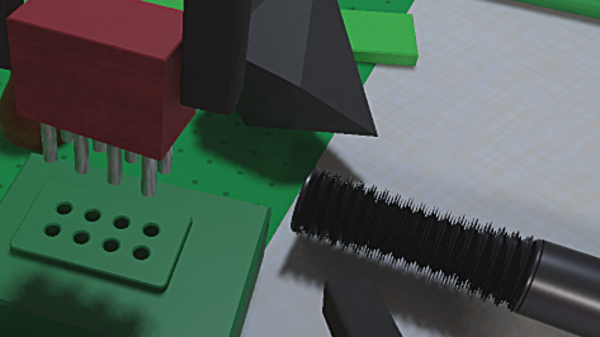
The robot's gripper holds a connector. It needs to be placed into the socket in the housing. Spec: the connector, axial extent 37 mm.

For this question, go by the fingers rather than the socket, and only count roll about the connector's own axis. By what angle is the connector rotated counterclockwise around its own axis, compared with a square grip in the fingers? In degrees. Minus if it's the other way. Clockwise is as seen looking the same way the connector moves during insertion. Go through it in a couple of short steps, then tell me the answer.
Across its lower end, its midline runs from x=55, y=146 to x=161, y=182
Square in the fingers, that would run from x=52, y=151 to x=164, y=177
So it's rolled about 7° clockwise
Answer: -7
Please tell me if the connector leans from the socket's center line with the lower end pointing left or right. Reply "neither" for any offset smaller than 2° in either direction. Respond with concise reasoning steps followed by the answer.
Lower end at x=107, y=164
30 mm back along its center line: x=104, y=47
If it were straight, that would be at x=101, y=51
The difference has a component of 2.9 px right
At about 5.17 px/mm, that's 2.9 / 5.17 = 0.6 mm
Its back end leans asin(0.6 / 30) = 1° that way, so its lower end points left
Answer: neither
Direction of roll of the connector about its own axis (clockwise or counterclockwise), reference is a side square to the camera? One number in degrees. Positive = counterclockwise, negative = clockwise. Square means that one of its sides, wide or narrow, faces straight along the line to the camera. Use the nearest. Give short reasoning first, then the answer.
Across its lower end, its midline runs from x=55, y=146 to x=161, y=182
Square to the camera, that would run from x=47, y=165 to x=167, y=162
So it's rolled about 29° clockwise
Answer: -29
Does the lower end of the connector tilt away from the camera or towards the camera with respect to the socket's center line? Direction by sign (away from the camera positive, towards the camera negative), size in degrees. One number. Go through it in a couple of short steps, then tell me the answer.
Lower end at x=107, y=164
30 mm back along its center line: x=104, y=47
If it were straight, that would be at x=101, y=51
The difference has a component of 4.0 px away from the camera
At about 3.04 px/mm, that's 4.0 / 3.04 = 1.3 mm
Its back end leans asin(1.3 / 30) = 2° that way, so its lower end points towards the camera
Answer: -2
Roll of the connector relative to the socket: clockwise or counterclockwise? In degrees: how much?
8° clockwise
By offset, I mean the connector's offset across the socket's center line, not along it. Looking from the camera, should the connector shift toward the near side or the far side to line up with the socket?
Far side
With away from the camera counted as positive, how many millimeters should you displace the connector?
8.5 mm
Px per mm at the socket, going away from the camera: 2.9
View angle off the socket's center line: 42°
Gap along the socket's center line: 31.3 mm
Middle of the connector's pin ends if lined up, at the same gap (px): x=96, y=138
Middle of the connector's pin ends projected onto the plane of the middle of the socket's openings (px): x=111, y=254
